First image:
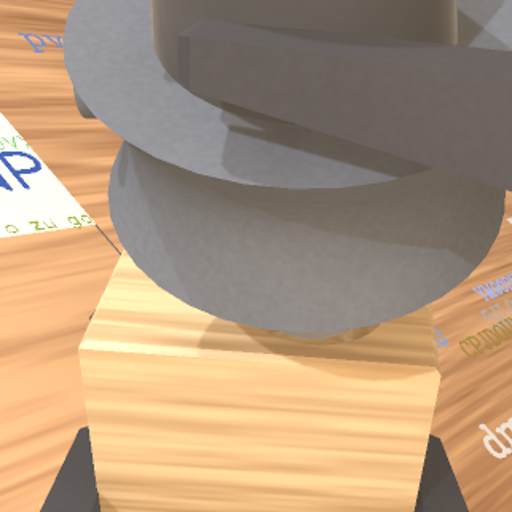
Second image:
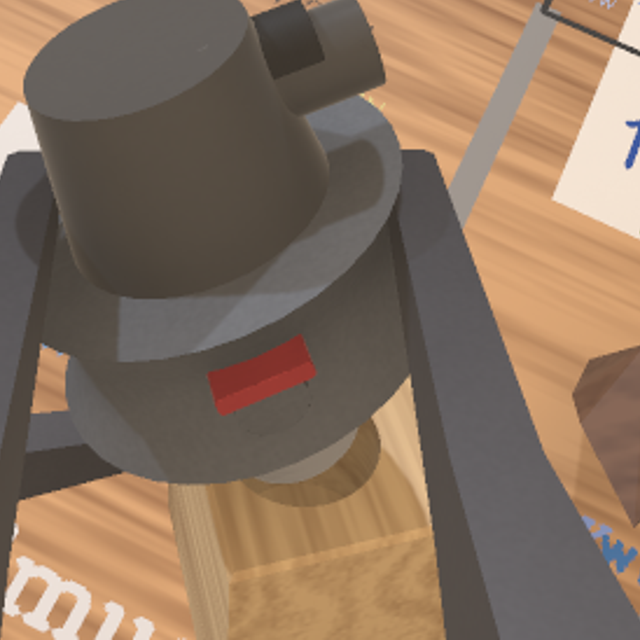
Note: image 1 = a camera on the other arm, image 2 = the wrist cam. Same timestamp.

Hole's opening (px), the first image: (314, 303)
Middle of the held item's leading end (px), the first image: (313, 291)
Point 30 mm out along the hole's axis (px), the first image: (330, 92)
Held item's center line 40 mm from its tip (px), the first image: (306, 24)
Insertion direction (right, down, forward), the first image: [-0.12, 0.79, 0.61]
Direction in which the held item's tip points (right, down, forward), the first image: [-0.06, 0.57, 0.82]
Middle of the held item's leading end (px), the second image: (296, 428)
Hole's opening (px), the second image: (304, 443)
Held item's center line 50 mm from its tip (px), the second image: (169, 129)
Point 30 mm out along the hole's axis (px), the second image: (315, 270)
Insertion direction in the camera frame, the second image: [-0.09, 0.84, 0.53]
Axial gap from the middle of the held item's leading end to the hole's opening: 2.7 mm
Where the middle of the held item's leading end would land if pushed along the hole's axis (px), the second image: (296, 443)
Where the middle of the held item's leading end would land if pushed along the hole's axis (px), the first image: (312, 307)

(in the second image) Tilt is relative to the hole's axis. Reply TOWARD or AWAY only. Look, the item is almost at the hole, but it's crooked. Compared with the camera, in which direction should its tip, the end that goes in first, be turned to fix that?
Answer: TOWARD

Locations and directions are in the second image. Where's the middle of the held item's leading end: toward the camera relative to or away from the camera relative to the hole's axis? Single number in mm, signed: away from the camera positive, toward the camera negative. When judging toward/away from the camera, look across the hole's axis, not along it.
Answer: -0.1

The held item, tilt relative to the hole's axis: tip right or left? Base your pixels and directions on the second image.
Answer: Right

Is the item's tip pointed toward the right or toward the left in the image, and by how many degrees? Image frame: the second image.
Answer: Toward the right, 17.9°

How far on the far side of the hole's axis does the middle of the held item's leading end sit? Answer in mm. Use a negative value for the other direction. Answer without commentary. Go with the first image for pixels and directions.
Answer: -1.1

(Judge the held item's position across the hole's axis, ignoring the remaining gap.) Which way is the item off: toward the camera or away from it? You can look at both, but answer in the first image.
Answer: Toward the camera, 1.1 mm.

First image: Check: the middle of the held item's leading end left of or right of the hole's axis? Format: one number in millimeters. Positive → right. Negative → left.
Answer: -0.3
